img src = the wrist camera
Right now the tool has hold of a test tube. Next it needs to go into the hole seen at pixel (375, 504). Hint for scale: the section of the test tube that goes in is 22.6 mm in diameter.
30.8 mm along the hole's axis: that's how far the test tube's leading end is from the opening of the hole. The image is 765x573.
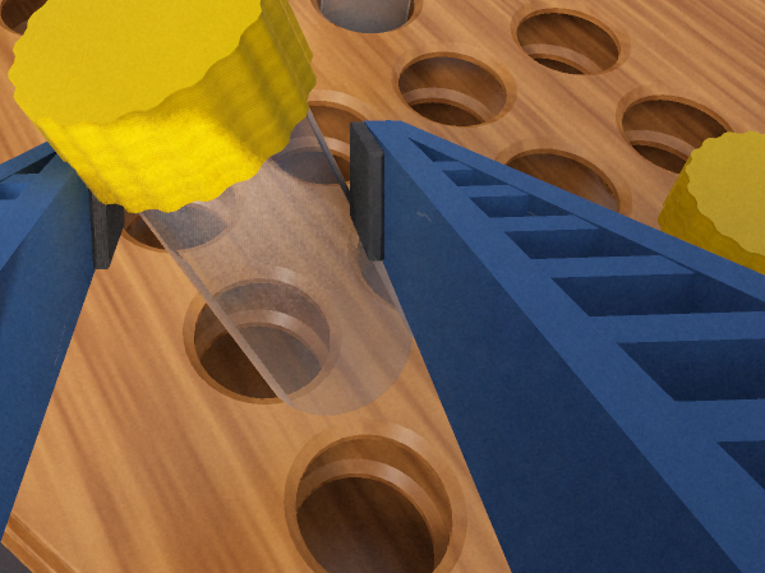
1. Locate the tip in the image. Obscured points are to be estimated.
x=337, y=344

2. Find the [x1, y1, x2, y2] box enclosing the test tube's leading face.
[271, 283, 406, 410]

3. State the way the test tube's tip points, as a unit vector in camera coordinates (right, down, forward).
[0.37, 0.65, 0.66]

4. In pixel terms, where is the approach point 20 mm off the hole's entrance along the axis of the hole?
x=391, y=450

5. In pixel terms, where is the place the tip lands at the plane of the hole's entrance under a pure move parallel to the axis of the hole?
x=320, y=439

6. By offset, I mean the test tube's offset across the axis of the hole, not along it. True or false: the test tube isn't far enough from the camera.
False

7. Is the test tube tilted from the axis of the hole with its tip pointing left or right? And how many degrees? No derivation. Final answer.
Right, 22 degrees

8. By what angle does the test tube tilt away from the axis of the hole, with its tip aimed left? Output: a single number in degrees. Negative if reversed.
-22

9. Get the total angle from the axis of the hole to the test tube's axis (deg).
23 degrees
